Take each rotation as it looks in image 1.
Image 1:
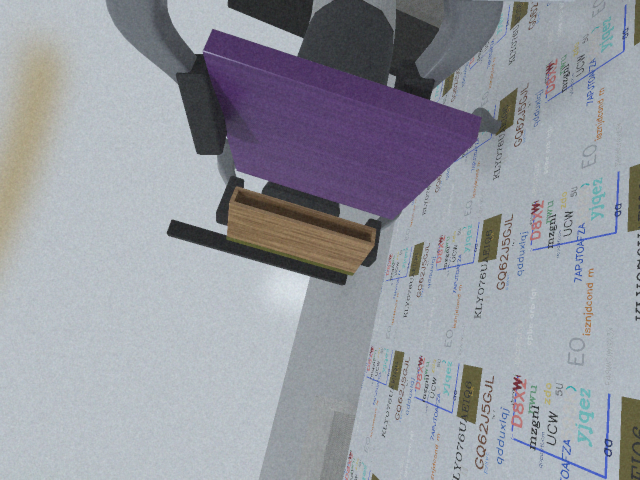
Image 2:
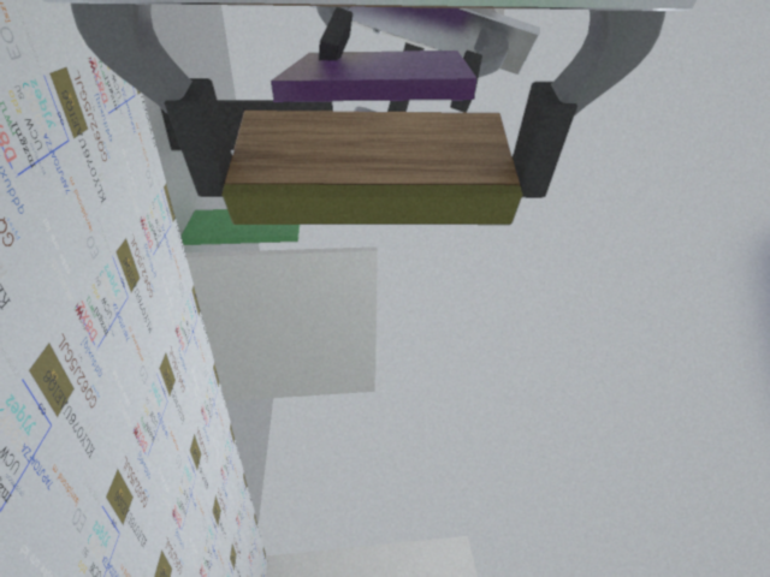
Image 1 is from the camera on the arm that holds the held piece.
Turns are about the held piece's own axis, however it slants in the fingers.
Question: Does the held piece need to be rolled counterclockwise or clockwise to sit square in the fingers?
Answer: counterclockwise

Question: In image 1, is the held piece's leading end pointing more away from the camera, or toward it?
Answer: away
